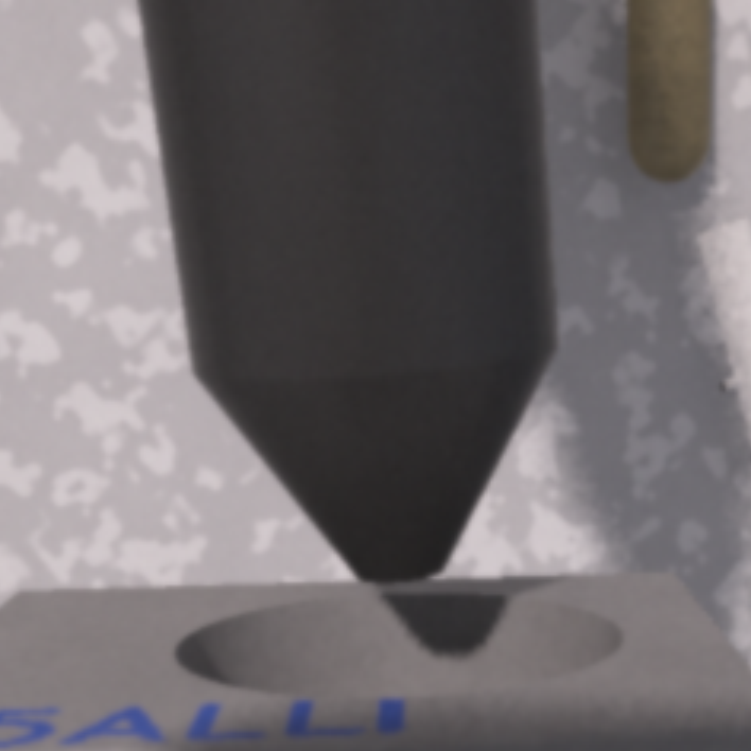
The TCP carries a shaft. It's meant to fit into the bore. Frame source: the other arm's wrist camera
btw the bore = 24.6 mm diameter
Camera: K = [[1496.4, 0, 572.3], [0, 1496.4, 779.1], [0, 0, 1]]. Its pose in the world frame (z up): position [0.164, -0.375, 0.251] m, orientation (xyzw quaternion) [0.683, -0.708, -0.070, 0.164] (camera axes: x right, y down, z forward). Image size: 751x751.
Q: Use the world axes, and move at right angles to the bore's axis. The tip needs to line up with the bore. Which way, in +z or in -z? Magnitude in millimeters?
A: +z, 1.4 mm
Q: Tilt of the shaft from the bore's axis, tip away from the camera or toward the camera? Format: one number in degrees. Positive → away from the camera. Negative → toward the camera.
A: 2
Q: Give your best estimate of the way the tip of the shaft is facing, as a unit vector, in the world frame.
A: [-1.00, -0.05, -0.02]
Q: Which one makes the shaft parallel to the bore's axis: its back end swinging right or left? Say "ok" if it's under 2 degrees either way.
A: right
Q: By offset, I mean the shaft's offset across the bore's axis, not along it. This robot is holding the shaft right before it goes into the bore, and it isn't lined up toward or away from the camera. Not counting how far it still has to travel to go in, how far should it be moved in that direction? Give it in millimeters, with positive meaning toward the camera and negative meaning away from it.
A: +1.4 mm
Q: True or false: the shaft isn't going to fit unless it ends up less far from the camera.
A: True
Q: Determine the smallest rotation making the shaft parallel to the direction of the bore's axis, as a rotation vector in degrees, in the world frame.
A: [0, 2, -3]
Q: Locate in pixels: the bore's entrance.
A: (402, 638)
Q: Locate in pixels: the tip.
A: (400, 572)
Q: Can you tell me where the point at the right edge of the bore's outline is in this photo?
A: (620, 630)
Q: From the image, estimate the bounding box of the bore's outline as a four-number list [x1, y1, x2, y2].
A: [174, 592, 623, 698]
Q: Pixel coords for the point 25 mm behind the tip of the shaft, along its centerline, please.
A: (348, 78)
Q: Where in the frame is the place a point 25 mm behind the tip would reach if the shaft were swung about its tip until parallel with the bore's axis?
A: (377, 79)
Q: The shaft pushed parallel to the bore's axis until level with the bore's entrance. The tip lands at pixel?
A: (403, 632)
